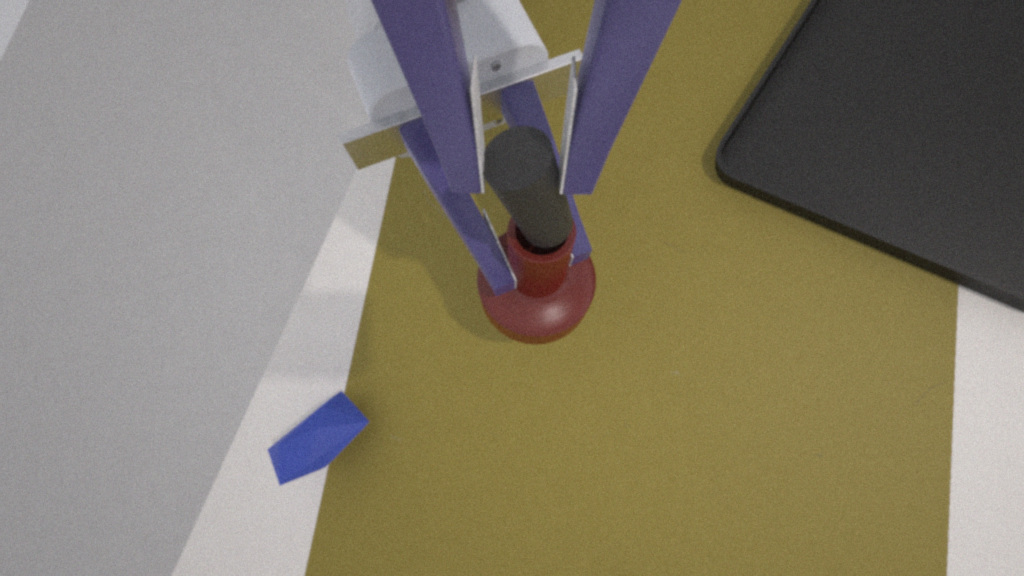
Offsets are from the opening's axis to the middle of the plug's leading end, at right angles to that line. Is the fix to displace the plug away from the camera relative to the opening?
No
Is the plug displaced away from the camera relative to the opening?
Yes
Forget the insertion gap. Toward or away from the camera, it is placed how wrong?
Too far away from the camera
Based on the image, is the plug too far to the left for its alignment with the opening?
No
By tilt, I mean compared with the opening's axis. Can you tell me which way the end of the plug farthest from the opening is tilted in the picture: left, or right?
Left
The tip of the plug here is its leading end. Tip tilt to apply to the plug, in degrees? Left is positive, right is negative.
+16°
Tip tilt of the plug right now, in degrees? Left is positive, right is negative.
-16°
